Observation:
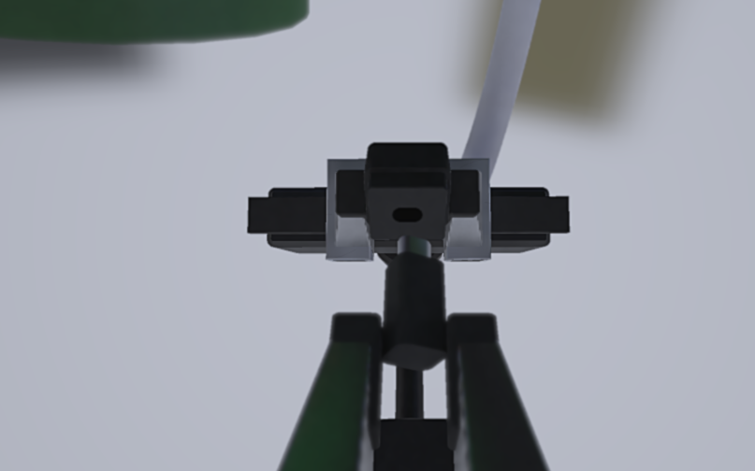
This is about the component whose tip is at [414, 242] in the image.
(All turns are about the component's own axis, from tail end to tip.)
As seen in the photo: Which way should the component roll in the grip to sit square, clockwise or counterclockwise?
Counterclockwise

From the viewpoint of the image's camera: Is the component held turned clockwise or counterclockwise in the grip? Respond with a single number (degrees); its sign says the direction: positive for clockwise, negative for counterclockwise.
26.1
